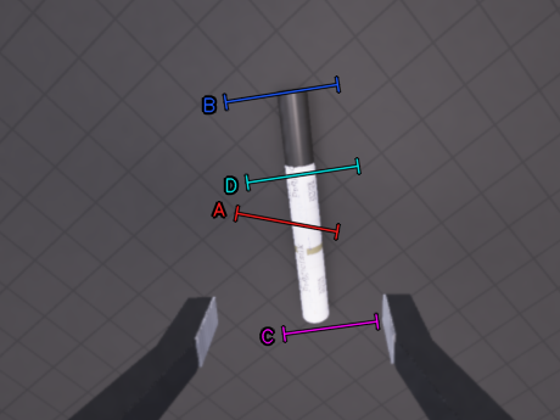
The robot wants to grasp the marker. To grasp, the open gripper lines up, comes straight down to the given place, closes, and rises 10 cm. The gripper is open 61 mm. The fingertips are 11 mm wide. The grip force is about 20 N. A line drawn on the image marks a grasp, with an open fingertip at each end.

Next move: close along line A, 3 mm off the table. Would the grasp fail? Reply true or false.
false
